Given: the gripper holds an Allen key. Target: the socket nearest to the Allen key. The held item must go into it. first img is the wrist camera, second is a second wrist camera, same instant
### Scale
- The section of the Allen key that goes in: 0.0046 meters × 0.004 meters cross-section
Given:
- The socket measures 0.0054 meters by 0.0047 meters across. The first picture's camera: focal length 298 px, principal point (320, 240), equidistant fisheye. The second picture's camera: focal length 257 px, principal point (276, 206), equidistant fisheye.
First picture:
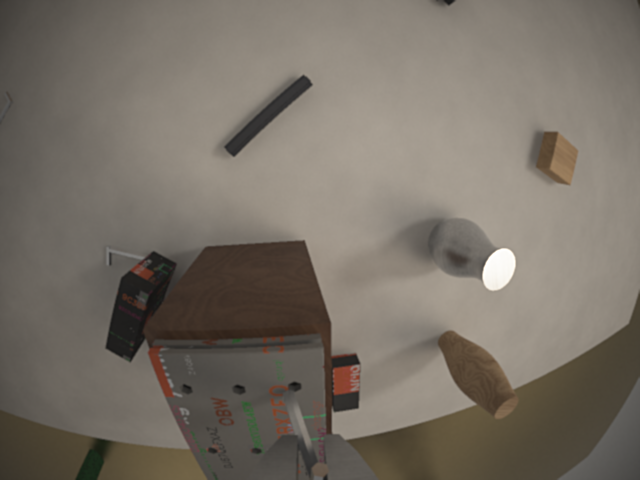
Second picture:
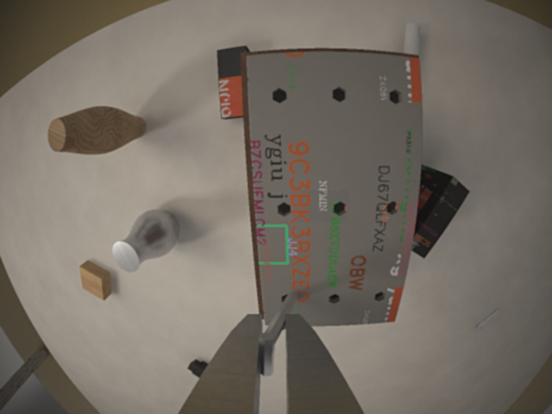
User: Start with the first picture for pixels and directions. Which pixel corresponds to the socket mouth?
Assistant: (294, 386)
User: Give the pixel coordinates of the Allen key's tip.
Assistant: (287, 392)
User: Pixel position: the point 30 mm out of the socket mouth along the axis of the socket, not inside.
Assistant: (302, 457)
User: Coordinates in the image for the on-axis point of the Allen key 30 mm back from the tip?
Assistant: (313, 469)
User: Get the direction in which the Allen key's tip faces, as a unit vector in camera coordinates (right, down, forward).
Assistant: [-0.31, -0.45, 0.84]
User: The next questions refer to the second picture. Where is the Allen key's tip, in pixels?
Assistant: (293, 296)
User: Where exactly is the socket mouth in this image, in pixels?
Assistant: (287, 299)
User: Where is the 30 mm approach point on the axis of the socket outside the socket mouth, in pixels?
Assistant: (281, 353)
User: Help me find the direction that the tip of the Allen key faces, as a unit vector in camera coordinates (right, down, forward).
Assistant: [0.28, -0.08, 0.96]
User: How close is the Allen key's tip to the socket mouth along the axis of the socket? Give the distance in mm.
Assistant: 1 mm
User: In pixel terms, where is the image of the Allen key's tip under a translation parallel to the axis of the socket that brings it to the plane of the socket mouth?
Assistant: (293, 295)
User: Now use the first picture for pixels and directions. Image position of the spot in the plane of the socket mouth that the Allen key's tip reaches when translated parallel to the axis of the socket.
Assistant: (287, 391)
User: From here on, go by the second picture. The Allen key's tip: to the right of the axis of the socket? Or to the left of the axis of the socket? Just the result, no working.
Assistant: Right
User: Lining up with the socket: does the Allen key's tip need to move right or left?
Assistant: Left
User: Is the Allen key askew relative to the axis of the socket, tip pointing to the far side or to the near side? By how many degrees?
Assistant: Far side, 12 degrees
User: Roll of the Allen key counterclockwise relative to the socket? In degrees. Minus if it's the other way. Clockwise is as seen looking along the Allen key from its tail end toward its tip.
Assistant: -2
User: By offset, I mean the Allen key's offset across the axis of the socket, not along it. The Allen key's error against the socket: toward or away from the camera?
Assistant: Toward
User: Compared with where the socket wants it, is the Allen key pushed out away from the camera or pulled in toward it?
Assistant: Pulled in
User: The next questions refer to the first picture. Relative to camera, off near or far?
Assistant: Far
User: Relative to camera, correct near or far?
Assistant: Near
